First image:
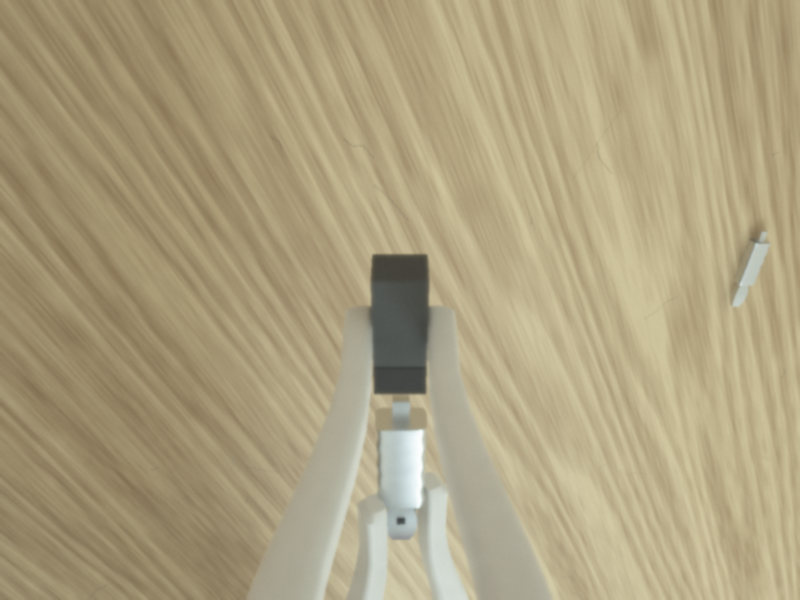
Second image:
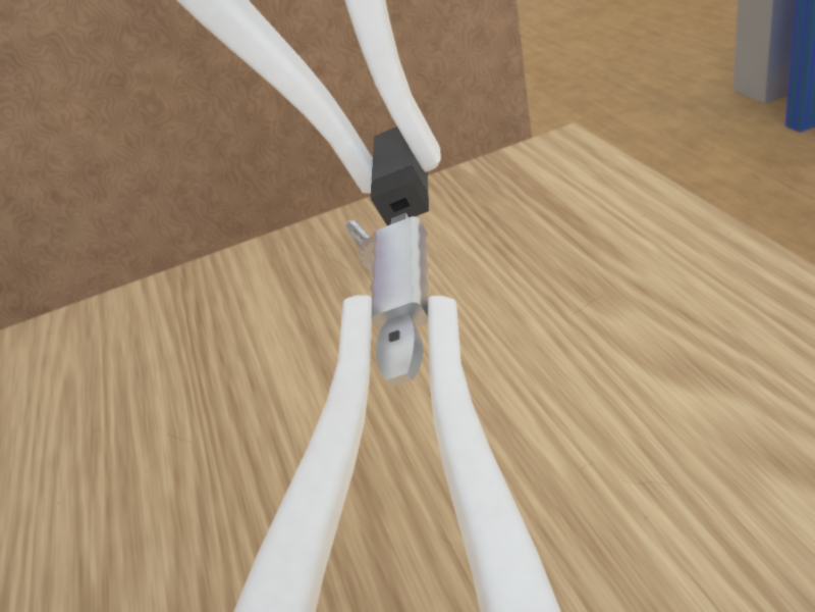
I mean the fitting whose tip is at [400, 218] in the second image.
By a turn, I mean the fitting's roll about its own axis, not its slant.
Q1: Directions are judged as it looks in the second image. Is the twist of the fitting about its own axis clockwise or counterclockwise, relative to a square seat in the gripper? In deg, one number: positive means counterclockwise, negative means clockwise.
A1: 26
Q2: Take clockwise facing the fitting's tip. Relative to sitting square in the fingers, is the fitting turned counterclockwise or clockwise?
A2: Clockwise
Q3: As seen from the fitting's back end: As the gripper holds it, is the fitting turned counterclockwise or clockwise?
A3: Counterclockwise
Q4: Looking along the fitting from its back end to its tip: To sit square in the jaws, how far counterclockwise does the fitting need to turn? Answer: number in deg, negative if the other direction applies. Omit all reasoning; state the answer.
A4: -26
